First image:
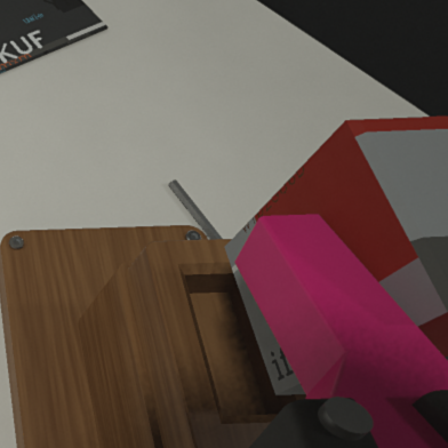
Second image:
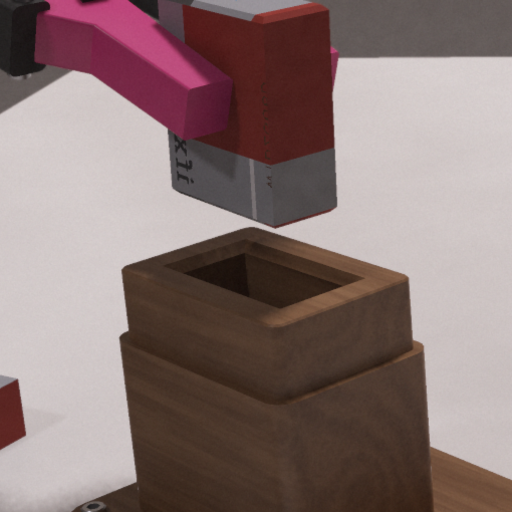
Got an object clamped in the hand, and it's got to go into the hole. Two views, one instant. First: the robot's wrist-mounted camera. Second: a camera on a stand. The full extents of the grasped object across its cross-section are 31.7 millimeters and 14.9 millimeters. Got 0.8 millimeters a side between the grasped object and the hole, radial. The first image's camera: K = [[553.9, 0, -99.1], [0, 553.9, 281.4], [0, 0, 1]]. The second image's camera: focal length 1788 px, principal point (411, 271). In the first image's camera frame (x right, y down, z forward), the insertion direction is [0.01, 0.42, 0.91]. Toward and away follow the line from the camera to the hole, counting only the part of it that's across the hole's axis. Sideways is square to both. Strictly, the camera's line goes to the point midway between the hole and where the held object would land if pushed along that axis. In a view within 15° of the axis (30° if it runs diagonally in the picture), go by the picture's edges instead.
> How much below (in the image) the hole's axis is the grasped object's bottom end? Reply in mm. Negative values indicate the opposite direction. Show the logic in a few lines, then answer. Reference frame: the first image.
Leading end at (283, 316), hole at (244, 337)
Gap along the axis ≈ 13.9 mm
Pushed straight in, it lands at (245, 339)
Its miss has a component of 2.7 px toward the bottom of the picture
Scale that way ≈ 4.95 px/mm
Offset = 2.7 / 4.95 = 0.5 mm
=> 0.5

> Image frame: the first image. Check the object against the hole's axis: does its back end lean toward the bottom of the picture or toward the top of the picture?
up

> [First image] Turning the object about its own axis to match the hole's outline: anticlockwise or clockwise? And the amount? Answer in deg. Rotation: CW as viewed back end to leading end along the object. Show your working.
Across its leading end, its midline runs from (259, 252) to (311, 389)
Matched to the hole, that would run from (259, 252) to (311, 389)
So it's rolled about 0°
=> 0 degrees
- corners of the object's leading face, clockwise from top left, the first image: (228, 253), (290, 250), (346, 388), (276, 391)
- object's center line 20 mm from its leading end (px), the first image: (354, 268)
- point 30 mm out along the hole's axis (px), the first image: (339, 279)
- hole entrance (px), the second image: (261, 271)
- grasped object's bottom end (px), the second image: (253, 202)
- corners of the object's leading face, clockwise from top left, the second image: (179, 193), (233, 177), (330, 211), (275, 228)
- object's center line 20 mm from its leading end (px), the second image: (247, 99)
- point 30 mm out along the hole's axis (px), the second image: (247, 120)
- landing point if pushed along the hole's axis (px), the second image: (259, 271)
